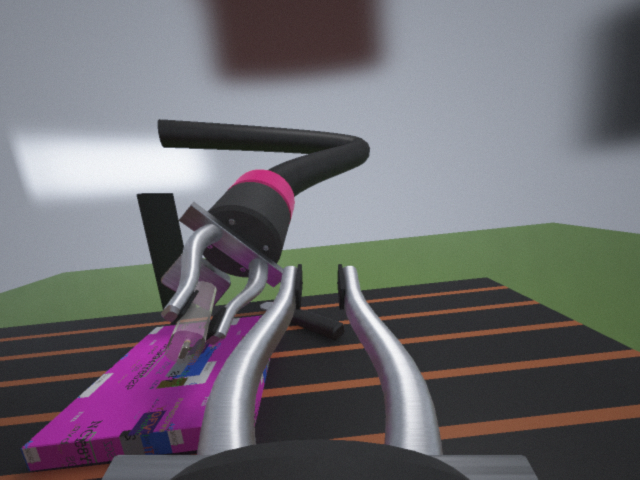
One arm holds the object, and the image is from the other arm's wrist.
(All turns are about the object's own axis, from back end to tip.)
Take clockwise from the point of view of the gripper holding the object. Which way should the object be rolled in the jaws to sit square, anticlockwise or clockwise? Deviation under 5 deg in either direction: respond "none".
anticlockwise

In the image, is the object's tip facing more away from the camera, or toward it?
toward
